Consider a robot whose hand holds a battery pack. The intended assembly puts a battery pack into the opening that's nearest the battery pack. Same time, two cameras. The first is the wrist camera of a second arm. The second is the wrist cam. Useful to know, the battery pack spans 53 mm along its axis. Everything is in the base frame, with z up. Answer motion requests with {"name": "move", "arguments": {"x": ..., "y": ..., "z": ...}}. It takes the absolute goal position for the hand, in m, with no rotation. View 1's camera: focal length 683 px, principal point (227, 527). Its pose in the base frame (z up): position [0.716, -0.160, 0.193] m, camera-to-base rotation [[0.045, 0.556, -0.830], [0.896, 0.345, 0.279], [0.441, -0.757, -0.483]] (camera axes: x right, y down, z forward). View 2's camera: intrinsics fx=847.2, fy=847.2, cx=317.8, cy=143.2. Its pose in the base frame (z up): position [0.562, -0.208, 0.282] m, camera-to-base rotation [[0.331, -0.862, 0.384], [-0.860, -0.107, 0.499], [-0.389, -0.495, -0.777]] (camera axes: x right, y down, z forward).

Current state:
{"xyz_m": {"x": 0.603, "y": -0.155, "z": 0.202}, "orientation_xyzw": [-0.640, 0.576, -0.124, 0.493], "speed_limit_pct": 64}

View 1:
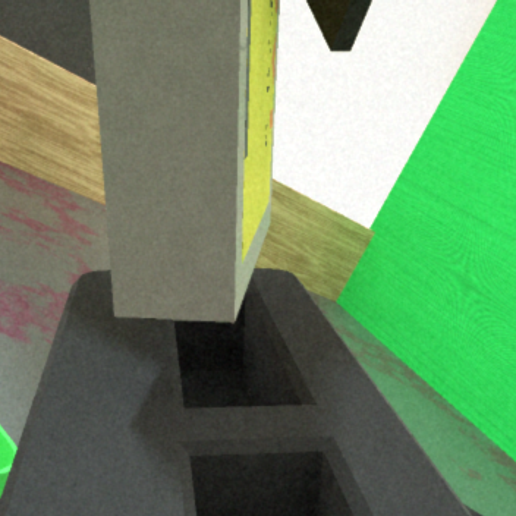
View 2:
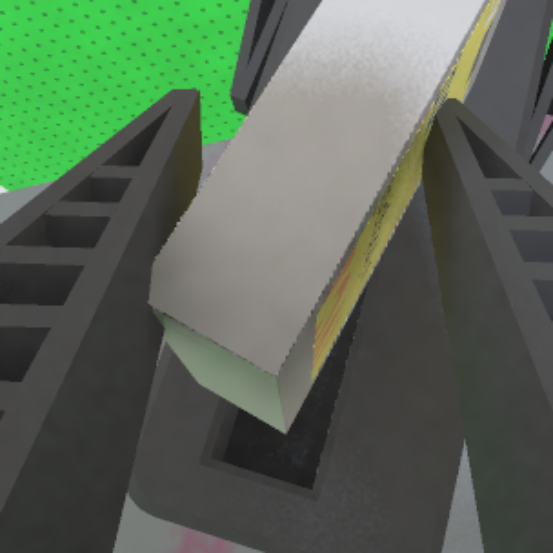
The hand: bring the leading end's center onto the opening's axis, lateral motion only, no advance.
{"name": "move", "arguments": {"x": 0.597, "y": -0.153, "z": 0.203}}
